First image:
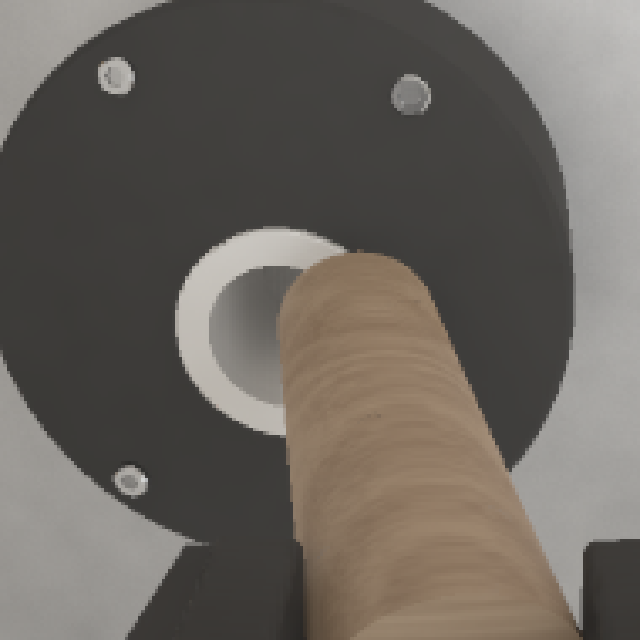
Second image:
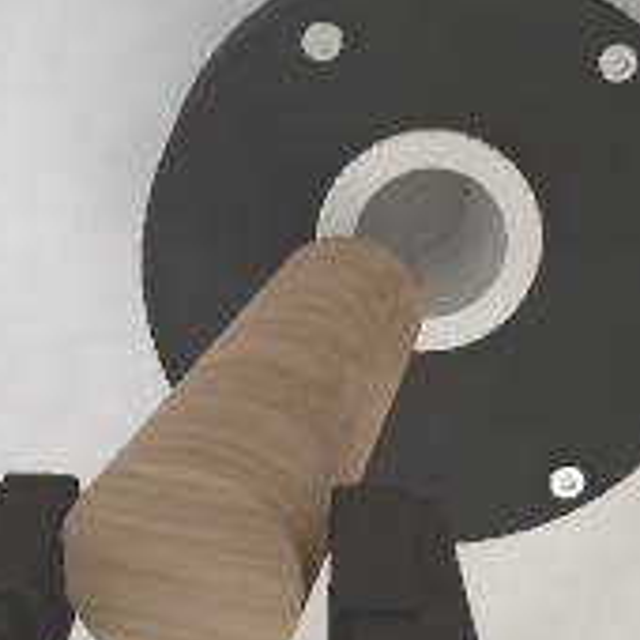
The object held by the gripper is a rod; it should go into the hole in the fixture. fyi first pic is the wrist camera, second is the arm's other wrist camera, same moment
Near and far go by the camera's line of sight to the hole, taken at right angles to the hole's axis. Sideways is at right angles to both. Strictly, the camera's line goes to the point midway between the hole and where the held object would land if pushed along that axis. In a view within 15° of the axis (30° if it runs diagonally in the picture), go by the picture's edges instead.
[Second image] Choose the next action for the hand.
Swing the rod's back end 13° right and 5° away from the camera, pivoting on its tip. Move the rod 16 mm right and 2 mm towards the camera. Then slide it straight in.
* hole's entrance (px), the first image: (282, 338)
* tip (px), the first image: (357, 326)
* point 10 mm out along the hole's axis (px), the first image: (269, 361)
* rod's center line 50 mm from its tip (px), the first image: (399, 490)
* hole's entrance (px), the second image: (430, 243)
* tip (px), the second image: (345, 310)
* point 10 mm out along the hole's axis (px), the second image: (438, 260)
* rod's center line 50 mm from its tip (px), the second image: (271, 429)
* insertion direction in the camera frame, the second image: [-0.06, -0.27, 0.96]
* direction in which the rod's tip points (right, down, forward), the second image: [0.18, -0.25, 0.95]
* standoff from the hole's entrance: 12 mm
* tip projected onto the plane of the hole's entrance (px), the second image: (341, 288)
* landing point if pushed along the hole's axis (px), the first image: (368, 298)
